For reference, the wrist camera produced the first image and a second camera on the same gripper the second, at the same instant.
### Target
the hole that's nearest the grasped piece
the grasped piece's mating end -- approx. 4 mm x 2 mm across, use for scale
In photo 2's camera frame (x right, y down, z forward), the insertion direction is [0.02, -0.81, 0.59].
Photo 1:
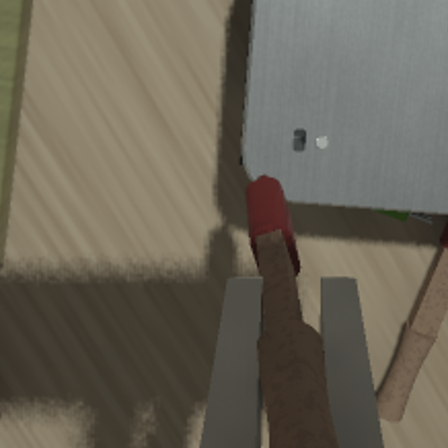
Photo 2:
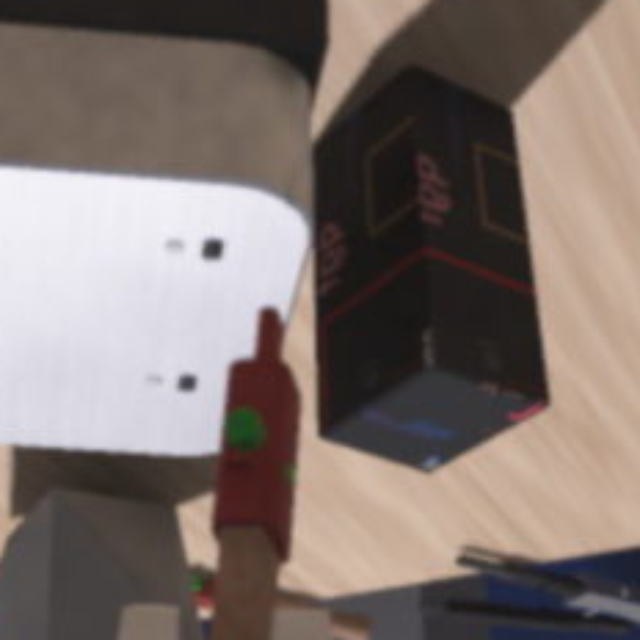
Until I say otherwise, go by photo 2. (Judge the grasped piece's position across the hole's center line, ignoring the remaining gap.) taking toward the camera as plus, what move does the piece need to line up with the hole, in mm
-4 mm

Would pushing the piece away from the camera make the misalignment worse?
No

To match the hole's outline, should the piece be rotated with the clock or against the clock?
with

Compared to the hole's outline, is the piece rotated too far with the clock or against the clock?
against

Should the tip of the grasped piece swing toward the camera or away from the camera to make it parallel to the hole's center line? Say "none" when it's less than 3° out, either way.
none

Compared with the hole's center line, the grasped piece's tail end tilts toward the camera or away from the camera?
Toward

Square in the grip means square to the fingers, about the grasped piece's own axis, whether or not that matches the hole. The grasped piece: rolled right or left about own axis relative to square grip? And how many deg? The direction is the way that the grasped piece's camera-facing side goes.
Left, 16°
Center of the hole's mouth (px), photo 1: [299, 140]
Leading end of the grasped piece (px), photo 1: [265, 185]
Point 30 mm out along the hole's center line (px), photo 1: [302, 209]
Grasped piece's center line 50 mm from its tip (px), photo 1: [292, 369]
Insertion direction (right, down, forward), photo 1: [-0.01, -0.19, 0.98]
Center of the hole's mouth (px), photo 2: [212, 249]
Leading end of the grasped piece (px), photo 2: [271, 317]
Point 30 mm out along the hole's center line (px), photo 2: [206, 527]
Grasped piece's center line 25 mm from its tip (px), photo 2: [249, 563]
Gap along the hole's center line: 10 mm
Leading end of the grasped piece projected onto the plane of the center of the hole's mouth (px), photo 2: [271, 227]
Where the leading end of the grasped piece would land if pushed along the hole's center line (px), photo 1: [266, 163]

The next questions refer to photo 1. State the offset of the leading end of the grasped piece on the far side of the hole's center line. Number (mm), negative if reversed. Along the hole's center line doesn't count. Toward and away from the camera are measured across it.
+4

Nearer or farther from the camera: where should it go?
nearer
